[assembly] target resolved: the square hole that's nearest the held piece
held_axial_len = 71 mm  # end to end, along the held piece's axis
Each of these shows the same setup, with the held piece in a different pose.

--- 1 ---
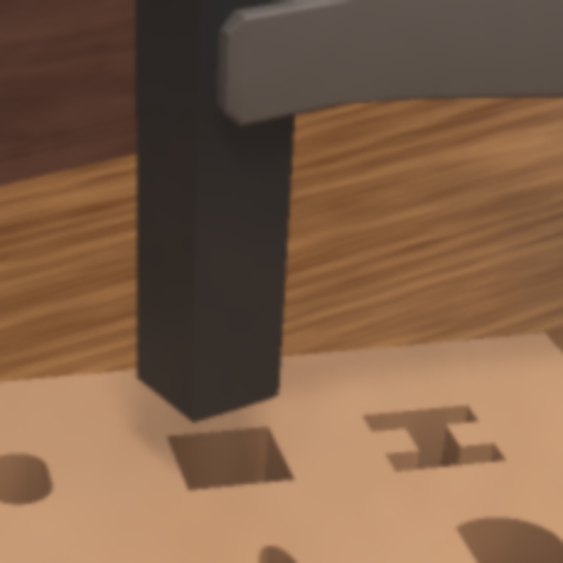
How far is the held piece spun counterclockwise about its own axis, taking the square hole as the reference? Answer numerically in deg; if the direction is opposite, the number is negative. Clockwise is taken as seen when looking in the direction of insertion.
20.2
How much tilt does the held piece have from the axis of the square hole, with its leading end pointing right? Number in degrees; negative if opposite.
0.0
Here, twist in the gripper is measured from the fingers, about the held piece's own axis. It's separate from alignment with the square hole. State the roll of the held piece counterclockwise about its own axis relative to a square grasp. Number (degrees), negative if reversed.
1.0

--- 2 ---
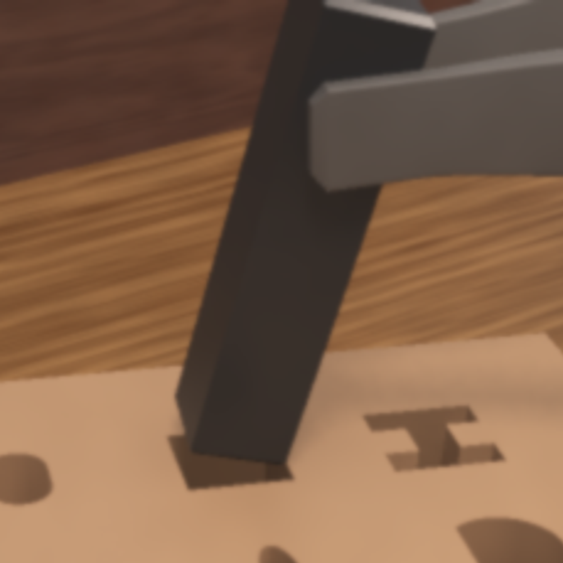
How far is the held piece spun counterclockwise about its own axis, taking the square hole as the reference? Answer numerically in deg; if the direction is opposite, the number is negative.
-2.5
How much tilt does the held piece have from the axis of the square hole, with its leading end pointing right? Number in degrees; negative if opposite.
-13.7
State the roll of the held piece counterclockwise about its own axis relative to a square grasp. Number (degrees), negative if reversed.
0.3

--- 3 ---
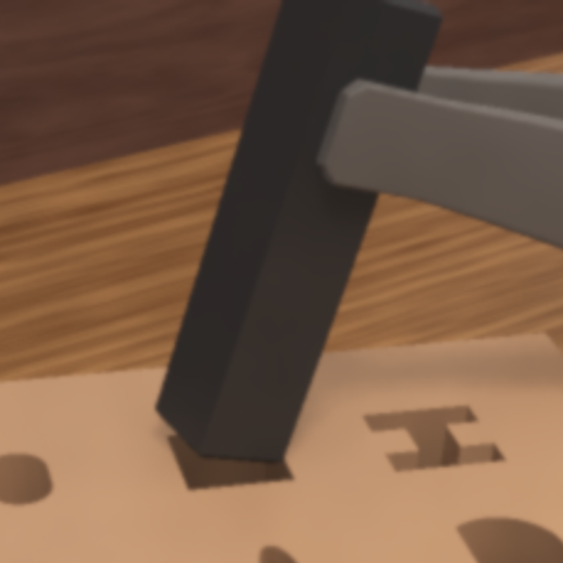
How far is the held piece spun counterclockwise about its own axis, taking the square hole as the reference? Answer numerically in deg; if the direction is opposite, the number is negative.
14.7
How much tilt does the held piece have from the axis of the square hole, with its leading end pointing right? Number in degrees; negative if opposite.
-16.0
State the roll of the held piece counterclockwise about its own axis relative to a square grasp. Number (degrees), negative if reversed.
0.0

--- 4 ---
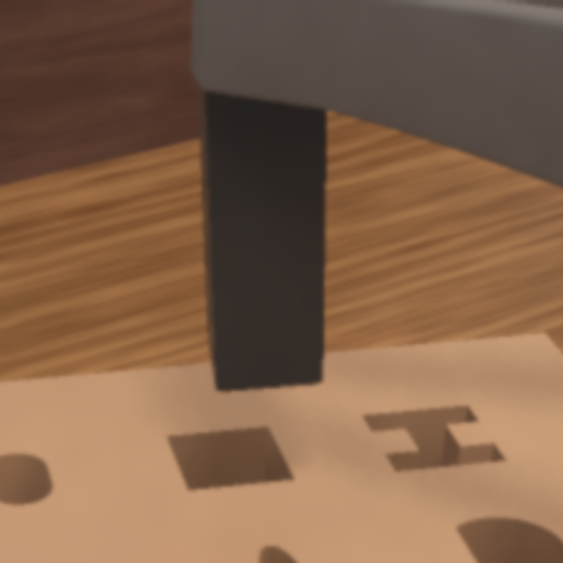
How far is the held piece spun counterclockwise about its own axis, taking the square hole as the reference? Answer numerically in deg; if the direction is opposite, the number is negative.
-8.4
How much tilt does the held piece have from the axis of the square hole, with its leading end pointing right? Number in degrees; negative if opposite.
3.3
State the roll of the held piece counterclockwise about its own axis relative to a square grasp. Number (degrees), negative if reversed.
24.8

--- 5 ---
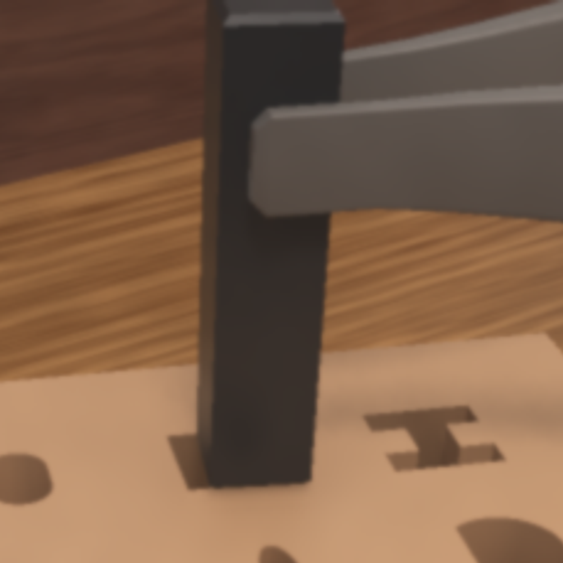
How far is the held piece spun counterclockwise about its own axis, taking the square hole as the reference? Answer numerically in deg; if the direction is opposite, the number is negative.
-4.9
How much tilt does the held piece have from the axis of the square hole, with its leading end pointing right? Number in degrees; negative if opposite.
0.0
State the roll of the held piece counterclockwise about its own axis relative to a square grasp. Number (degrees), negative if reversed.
-4.9

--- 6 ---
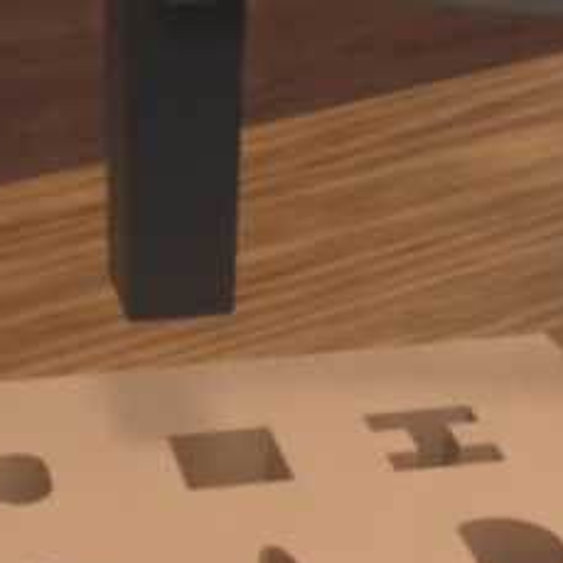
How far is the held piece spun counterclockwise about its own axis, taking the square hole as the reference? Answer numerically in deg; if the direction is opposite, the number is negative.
0.0
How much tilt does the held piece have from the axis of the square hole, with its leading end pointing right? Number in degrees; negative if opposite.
0.0
